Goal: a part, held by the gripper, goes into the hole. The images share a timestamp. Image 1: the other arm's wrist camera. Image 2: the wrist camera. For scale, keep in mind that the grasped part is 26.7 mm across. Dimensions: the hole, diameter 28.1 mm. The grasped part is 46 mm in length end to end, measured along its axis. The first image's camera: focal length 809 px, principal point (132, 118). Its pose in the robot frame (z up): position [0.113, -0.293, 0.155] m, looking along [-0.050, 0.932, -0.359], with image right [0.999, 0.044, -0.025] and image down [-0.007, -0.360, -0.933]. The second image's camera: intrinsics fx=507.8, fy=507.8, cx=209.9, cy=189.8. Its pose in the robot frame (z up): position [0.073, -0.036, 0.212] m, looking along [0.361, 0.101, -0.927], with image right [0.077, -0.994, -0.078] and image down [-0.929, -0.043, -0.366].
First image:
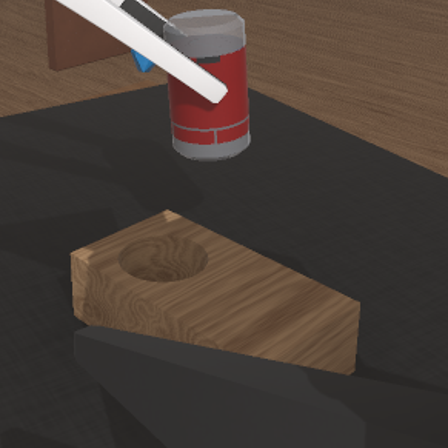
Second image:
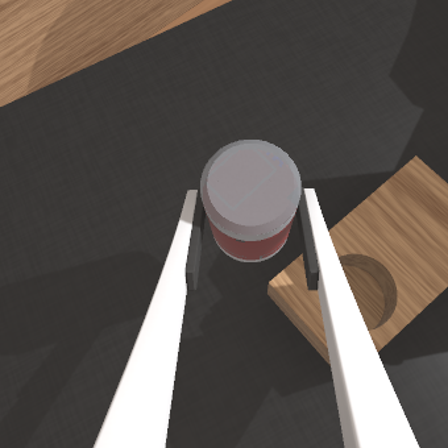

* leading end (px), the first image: (211, 147)
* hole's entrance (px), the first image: (163, 257)
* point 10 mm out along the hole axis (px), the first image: (162, 229)
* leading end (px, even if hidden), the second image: (250, 225)
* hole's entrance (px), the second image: (357, 291)
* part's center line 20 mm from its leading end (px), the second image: (250, 210)
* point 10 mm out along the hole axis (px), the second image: (363, 286)
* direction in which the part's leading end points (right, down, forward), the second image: [0.08, 0.30, 0.95]
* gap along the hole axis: 20 mm
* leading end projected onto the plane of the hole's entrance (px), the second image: (250, 241)
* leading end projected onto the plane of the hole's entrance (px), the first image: (210, 199)
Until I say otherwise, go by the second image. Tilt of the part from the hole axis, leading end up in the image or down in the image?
up
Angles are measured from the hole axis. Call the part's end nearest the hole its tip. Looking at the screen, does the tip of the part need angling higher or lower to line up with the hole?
Lower
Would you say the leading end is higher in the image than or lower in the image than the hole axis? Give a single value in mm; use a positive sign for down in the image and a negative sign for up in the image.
-20
